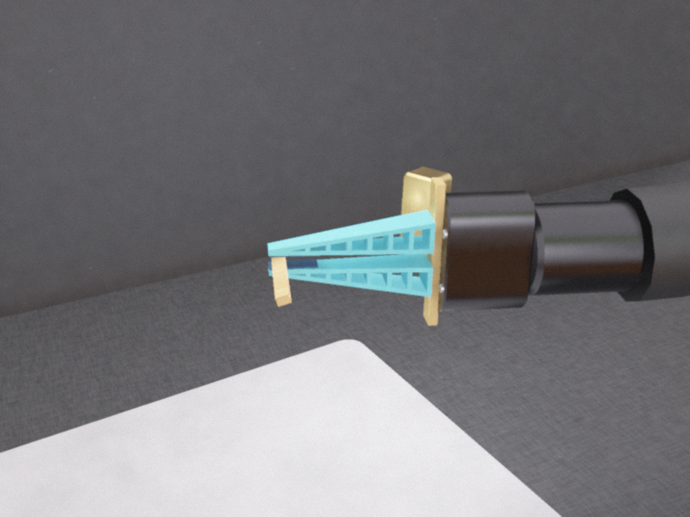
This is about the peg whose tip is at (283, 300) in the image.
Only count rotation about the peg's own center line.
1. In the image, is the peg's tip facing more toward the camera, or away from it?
Toward

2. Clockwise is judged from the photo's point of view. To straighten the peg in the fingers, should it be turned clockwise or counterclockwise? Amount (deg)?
15 degrees clockwise

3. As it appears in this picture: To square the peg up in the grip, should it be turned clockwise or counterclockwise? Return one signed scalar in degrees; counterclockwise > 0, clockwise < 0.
-15

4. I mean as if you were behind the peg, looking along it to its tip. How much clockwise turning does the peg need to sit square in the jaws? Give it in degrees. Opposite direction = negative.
-15
